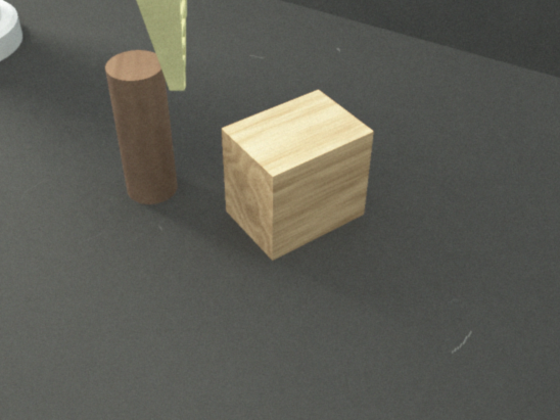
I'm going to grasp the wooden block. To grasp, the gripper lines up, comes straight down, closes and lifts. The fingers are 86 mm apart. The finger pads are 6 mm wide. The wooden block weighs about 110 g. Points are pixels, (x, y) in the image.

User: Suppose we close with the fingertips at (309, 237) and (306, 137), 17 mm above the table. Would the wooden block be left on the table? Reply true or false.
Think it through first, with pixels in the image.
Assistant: Way in: clear.
The fingers overlap it by 42 mm from their tips.
Width at the pads: 63 mm
Once gripped, the pads press on it about 10° from head-on.
Weight: about 110 g
Center of mass: (295, 173), 8 mm horizontally from the middle of where it's gripped
The pads can hold that.
Answer: false
